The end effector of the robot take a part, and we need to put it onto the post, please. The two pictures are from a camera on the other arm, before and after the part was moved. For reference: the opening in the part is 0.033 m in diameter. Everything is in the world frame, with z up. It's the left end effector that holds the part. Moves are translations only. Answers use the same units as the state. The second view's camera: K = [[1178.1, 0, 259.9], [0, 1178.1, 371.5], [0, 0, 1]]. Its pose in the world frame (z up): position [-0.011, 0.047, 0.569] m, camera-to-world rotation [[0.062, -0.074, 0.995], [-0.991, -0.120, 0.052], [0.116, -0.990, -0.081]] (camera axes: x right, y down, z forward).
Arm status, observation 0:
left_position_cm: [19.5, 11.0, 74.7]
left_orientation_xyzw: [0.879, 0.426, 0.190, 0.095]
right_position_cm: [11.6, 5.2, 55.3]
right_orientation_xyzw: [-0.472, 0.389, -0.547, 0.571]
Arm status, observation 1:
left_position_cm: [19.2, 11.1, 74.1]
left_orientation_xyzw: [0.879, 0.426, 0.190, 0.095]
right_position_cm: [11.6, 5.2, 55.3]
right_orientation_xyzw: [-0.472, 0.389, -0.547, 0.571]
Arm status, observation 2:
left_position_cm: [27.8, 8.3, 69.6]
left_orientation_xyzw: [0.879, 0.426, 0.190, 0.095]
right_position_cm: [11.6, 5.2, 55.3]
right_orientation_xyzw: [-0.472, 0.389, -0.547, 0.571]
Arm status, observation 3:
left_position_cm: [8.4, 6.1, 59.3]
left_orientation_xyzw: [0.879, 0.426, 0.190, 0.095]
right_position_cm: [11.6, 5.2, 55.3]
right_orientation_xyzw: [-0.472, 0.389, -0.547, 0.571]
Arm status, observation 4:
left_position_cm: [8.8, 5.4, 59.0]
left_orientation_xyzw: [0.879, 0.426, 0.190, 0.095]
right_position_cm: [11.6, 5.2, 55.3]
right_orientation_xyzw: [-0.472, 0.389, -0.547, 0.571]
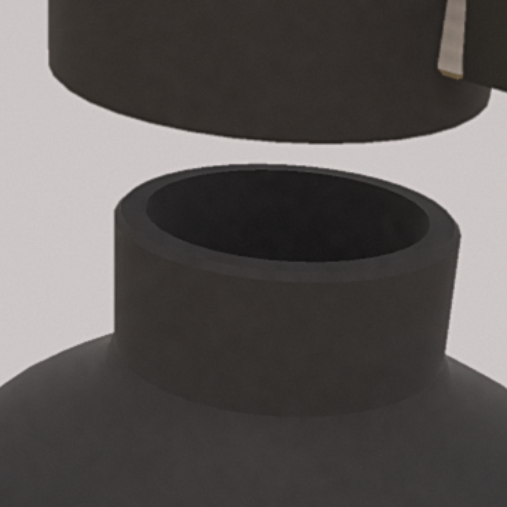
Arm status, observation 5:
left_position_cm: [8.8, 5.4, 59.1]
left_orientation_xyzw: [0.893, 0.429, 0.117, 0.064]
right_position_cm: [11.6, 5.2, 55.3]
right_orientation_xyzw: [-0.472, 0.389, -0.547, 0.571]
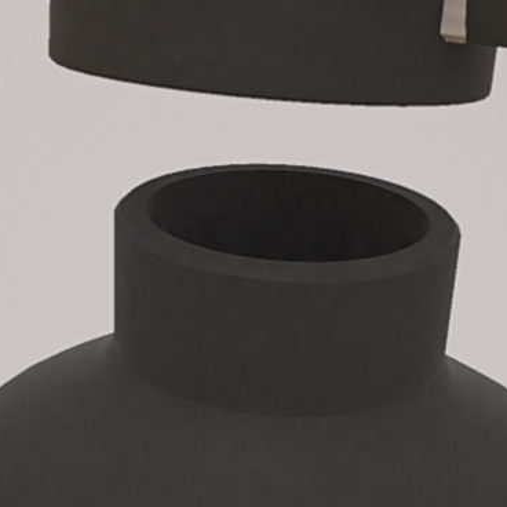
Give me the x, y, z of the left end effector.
[8.8, 5.4, 59.1]

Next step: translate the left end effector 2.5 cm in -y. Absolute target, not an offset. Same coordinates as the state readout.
[8.8, 2.9, 59.1]

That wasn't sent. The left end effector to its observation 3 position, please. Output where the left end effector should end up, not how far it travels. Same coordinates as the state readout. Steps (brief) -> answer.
Now at [8.8, 5.4, 59.1]
Move by [-0.4, 0.7, 0.2]
x: 8.8 - 0.4 = 8.4
y: 5.4 + 0.7 = 6.1
z: 59.1 + 0.2 = 59.3
=> [8.4, 6.1, 59.3]

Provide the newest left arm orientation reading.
[0.893, 0.429, 0.117, 0.064]
